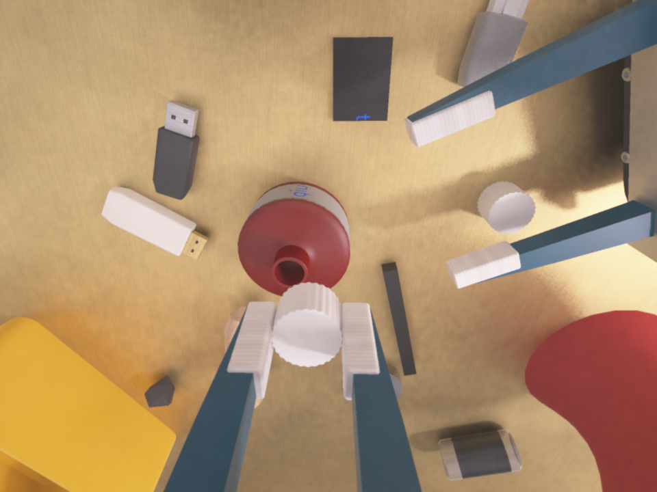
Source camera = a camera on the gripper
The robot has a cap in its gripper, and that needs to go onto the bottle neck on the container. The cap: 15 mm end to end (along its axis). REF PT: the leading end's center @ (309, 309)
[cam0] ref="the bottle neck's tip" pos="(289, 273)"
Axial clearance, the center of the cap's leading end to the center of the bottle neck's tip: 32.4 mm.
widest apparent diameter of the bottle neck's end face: 37 px
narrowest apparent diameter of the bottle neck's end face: 30 px
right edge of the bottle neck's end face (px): (307, 276)
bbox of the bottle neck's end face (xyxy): [271, 257, 307, 288]
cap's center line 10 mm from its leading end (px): (307, 328)
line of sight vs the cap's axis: 34 deg
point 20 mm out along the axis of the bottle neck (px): (282, 303)
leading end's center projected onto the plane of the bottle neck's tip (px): (315, 258)
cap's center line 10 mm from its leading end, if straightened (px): (307, 330)

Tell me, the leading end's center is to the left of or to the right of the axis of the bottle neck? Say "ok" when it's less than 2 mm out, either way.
right

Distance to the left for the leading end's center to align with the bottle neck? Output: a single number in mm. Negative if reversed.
9.7

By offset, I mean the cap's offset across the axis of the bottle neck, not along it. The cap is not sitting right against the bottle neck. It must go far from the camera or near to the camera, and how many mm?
Far from the camera, by 9.2 mm.

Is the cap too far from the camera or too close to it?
Too close to the camera, by 9.2 mm.
